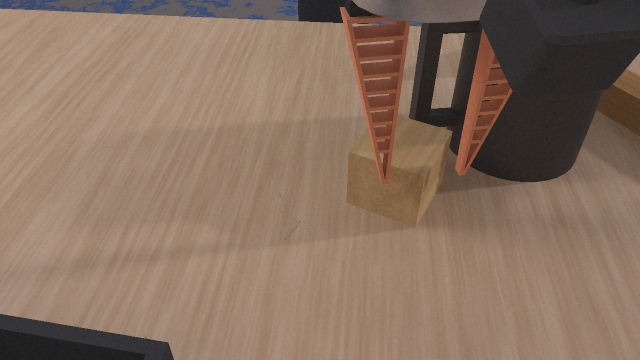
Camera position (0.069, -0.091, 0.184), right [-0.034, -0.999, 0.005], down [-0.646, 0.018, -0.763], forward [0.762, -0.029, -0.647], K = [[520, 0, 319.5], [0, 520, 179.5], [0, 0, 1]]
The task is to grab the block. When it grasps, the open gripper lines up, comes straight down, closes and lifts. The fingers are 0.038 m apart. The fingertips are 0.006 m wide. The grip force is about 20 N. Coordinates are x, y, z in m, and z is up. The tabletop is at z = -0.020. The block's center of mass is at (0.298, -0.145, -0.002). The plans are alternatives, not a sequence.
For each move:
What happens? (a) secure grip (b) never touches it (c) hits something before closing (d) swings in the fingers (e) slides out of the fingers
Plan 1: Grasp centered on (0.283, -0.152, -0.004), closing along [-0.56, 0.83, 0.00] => c
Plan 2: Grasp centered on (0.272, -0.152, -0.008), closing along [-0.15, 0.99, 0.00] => e
